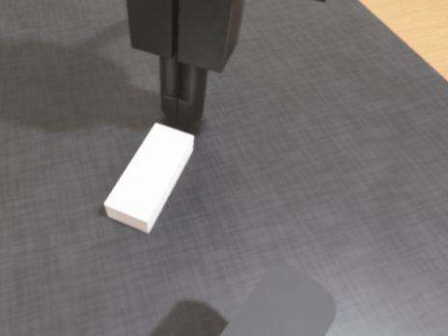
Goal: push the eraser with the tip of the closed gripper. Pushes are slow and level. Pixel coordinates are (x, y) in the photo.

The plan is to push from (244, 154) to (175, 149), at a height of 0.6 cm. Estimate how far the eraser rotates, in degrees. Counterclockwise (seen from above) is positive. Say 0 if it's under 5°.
29
